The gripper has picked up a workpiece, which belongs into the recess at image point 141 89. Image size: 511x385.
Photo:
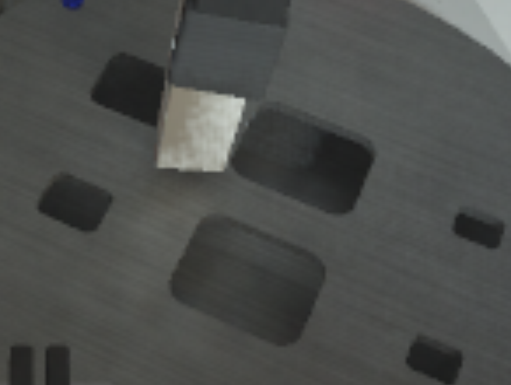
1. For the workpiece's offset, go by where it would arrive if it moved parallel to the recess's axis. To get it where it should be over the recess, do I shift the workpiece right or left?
left

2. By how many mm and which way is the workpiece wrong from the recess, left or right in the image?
16 mm right

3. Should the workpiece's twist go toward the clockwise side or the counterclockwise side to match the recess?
clockwise

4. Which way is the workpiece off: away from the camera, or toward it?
toward

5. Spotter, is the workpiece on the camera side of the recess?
Yes

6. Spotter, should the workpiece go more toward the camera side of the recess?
No

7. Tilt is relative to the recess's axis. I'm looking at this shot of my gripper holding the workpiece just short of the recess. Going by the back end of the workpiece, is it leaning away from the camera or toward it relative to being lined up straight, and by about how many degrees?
Toward the camera, 7°
